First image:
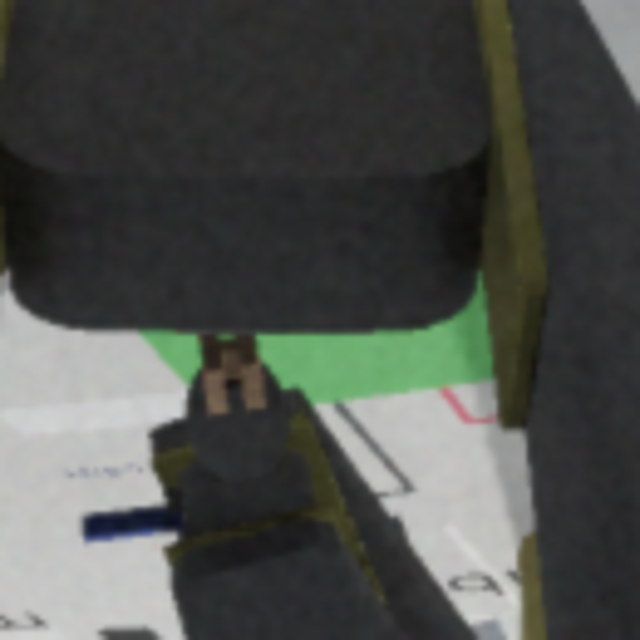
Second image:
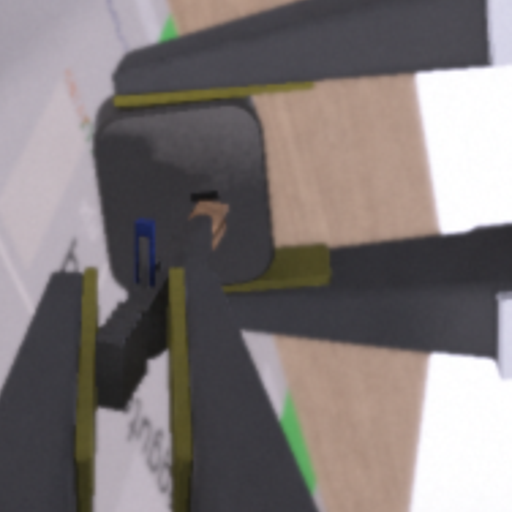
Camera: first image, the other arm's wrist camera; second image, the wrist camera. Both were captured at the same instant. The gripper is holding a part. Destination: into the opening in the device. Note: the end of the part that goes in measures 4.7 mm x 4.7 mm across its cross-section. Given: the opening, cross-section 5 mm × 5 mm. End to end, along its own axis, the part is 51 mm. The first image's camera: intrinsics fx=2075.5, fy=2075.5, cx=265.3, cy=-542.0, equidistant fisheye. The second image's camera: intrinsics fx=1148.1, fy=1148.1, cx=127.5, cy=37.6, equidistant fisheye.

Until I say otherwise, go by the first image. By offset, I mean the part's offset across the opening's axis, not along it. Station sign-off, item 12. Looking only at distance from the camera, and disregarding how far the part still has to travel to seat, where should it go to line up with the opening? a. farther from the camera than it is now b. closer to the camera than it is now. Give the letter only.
a
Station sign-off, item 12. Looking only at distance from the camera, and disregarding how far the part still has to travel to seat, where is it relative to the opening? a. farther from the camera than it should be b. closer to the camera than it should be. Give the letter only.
b
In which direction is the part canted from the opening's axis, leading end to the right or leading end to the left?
Left
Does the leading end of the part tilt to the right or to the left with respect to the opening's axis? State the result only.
Left
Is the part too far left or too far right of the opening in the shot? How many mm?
Left, 2.1 mm
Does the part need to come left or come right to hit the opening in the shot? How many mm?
Right, 2.1 mm
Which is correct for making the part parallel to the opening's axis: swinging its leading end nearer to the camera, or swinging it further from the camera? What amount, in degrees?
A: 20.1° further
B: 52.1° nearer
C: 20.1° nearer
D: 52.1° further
A
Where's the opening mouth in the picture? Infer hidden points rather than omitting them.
(255,240)
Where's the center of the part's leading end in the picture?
(228,344)
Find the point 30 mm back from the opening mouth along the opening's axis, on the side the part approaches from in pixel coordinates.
(252,496)
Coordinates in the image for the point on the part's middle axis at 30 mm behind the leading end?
(245,484)
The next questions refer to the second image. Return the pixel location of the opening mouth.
(205,205)
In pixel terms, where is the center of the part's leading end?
(213,214)
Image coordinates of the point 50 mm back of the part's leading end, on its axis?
(111,371)
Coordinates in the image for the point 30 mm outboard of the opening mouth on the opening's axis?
(217,272)
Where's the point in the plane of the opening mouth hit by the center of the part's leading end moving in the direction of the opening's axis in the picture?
(209,193)
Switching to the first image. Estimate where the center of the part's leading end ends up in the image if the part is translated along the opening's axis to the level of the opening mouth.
(228,248)
